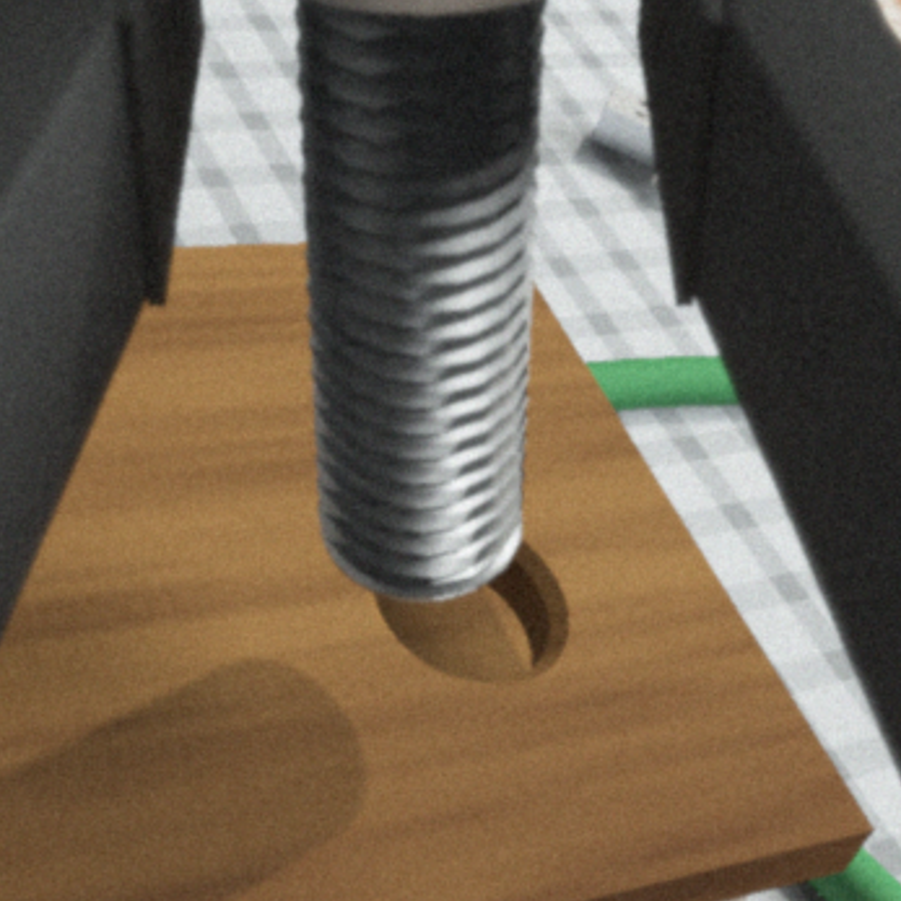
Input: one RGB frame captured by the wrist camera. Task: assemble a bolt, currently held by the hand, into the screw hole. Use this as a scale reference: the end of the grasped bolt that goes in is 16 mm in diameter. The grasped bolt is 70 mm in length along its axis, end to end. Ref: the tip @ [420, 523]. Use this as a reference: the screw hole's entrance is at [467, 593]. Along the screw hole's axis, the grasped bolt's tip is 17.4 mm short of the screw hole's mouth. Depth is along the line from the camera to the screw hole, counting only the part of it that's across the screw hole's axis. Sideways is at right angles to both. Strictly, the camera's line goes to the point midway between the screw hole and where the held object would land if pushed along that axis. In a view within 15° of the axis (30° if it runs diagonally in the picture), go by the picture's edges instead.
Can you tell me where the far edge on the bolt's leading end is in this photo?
[451, 455]

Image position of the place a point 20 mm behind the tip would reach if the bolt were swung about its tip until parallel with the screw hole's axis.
[511, 336]

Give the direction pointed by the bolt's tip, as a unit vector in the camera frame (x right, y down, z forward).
[0.00, 0.81, 0.58]

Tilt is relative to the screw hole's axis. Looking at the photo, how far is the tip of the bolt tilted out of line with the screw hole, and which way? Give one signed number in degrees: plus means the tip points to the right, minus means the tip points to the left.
17°

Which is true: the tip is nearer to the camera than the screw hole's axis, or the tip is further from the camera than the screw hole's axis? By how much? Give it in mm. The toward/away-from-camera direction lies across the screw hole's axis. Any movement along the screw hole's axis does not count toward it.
13.6 mm nearer

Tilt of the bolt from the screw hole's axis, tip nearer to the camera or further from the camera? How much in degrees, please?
10 deg further

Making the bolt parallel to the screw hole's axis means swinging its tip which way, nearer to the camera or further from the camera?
Nearer

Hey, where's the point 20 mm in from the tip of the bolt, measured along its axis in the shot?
[420, 336]

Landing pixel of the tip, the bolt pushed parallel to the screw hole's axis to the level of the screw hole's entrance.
[349, 667]
